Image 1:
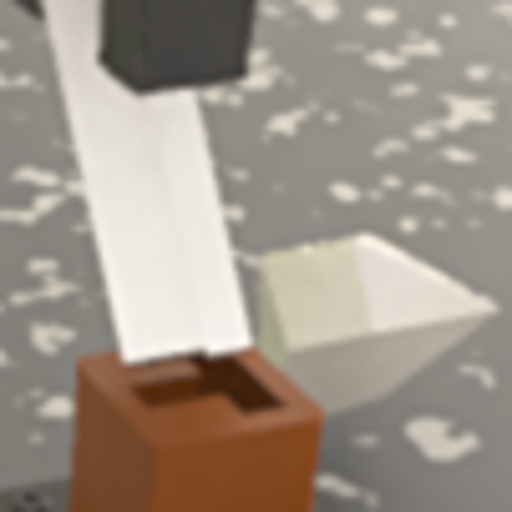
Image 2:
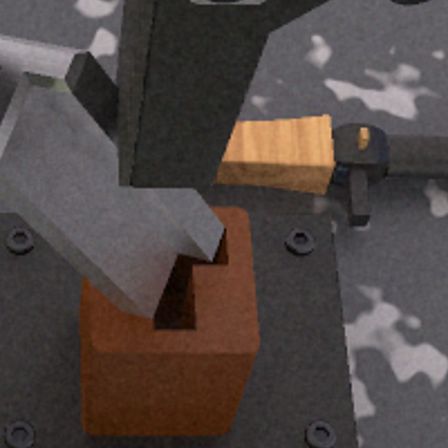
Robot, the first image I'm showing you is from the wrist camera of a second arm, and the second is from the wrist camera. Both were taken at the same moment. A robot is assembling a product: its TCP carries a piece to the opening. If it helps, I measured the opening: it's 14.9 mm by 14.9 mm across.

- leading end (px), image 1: (188, 354)
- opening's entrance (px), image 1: (196, 386)
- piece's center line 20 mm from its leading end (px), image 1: (150, 188)
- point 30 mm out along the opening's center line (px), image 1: (216, 153)
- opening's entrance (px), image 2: (172, 277)
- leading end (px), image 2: (158, 267)
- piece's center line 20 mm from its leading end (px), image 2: (101, 205)
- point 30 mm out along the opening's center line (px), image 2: (198, 151)
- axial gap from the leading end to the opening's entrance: 0.003 m
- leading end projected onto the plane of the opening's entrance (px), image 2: (156, 279)
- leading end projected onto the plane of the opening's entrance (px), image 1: (186, 378)

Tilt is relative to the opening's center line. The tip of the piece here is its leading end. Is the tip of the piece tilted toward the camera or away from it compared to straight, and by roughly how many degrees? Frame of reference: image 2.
Away from the camera, 11°

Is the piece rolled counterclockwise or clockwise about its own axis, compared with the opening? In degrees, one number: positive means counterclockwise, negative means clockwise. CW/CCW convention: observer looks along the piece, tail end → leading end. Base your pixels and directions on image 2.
-25

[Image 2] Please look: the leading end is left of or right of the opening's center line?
left

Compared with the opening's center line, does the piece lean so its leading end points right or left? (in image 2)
right

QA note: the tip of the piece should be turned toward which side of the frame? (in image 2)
Left

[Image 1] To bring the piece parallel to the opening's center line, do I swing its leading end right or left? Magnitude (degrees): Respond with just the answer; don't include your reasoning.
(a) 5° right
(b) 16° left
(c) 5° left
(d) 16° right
b

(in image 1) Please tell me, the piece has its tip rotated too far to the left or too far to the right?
Too far to the right.
